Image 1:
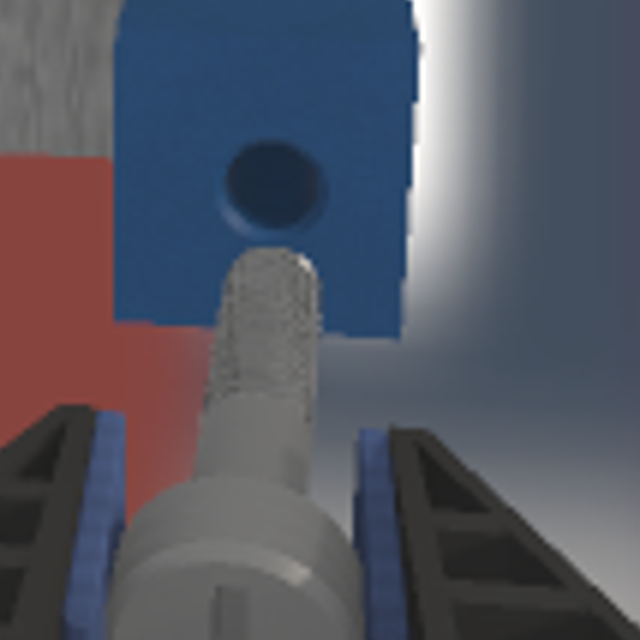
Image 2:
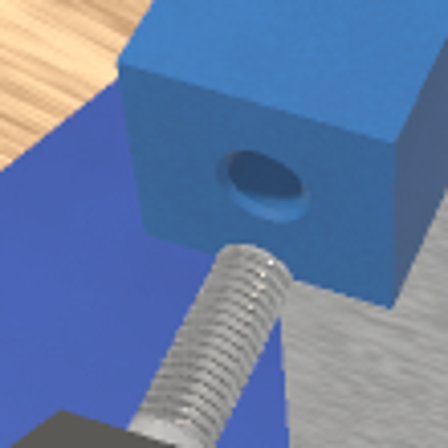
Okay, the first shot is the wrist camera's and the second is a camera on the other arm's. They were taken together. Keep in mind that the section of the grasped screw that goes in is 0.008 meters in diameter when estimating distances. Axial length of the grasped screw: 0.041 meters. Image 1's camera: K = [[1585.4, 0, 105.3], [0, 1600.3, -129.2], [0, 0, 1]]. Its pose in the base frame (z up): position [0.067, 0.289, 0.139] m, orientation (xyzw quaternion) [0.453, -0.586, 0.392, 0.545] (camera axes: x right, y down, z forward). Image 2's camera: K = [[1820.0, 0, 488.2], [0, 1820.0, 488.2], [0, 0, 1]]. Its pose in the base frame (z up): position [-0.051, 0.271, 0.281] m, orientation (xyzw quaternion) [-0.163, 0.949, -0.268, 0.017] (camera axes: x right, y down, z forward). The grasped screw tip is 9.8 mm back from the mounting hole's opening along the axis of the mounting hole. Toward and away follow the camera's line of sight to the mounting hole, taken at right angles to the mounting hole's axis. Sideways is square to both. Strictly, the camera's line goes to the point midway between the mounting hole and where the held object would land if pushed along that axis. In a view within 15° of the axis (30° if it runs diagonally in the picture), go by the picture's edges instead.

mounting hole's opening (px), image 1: (271, 191)
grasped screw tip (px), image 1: (273, 287)
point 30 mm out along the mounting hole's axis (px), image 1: (269, 397)
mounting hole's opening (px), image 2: (262, 186)
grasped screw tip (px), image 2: (257, 268)
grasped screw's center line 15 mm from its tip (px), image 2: (193, 394)
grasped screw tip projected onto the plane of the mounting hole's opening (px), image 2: (295, 194)
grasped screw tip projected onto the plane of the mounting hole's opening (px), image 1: (273, 227)
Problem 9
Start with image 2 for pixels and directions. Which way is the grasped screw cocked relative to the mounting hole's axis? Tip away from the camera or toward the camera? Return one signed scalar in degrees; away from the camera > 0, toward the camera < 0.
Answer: -3.3
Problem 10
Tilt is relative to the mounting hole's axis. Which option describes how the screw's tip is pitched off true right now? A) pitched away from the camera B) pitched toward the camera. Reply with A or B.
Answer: B
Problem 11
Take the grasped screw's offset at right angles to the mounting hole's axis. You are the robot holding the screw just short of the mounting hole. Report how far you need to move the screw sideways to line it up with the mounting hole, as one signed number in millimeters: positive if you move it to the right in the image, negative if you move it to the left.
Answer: -3.2 mm
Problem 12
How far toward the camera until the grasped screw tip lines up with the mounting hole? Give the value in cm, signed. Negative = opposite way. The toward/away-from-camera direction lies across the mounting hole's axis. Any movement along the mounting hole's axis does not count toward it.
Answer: -0.15
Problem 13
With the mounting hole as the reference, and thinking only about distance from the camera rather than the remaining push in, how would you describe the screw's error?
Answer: Closer to the camera than the target
